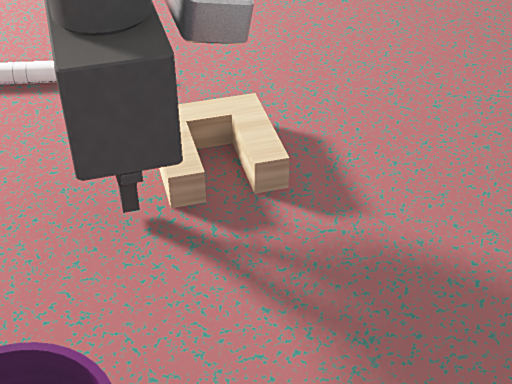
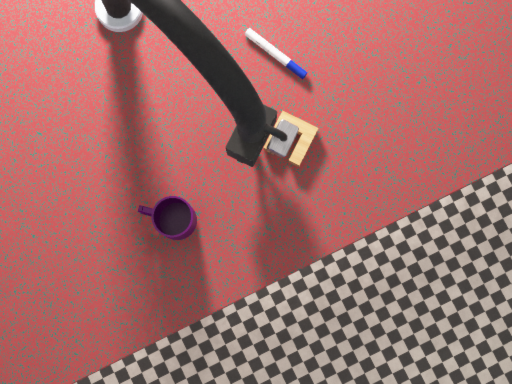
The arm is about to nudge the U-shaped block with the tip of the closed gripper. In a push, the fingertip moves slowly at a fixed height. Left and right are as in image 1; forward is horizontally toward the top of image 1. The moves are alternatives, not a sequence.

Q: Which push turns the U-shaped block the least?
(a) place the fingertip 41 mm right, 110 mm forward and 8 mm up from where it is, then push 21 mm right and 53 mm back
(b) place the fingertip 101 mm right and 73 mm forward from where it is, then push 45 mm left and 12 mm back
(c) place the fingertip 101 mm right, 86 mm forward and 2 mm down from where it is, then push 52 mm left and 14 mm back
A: (b)

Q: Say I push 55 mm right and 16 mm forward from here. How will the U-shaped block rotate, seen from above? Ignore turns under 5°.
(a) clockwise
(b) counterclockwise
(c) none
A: b

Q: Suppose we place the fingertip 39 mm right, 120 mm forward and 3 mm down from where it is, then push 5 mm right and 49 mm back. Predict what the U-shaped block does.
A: It slides along with almost no turn.

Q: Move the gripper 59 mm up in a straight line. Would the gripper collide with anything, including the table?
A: No

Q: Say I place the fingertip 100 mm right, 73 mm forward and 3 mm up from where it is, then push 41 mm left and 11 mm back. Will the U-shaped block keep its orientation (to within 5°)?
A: Yes

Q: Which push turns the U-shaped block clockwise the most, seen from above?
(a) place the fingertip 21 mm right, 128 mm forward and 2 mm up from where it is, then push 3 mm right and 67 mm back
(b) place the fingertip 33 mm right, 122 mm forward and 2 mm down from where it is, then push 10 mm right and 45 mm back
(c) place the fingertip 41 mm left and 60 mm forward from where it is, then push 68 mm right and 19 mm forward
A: (c)
